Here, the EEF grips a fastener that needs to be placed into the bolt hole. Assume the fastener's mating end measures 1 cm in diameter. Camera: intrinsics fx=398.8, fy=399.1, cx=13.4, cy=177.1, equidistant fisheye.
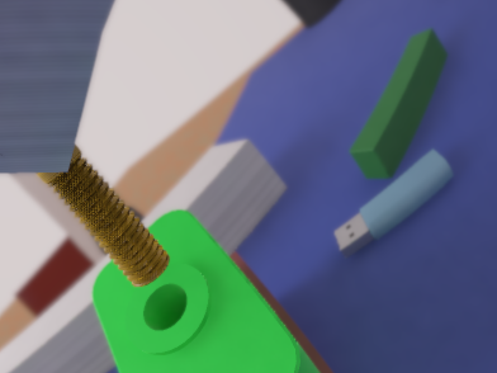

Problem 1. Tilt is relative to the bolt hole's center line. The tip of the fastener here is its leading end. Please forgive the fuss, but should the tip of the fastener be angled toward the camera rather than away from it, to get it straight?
No
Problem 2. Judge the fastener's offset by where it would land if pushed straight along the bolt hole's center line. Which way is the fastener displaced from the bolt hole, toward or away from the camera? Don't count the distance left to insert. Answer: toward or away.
away
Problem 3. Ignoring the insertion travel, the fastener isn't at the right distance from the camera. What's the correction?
Bring it closer to the camera.
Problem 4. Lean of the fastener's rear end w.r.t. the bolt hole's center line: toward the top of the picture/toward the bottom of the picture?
up
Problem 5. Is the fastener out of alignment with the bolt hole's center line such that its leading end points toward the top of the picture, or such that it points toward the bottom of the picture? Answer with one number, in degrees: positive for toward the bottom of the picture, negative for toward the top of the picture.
10
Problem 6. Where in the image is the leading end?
(151, 270)
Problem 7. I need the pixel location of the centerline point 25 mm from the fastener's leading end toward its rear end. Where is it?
(75, 180)
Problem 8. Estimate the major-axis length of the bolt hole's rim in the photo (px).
51 px
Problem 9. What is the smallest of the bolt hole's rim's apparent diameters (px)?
38 px
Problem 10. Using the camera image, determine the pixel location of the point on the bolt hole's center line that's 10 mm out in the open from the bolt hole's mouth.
(140, 288)
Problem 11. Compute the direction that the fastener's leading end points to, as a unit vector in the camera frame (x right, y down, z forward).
[0.66, 0.75, 0.02]
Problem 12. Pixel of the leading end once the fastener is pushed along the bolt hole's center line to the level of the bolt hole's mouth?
(173, 288)
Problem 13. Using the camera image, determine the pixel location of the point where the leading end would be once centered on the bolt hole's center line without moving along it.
(142, 290)
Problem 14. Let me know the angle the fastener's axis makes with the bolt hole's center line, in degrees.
23°
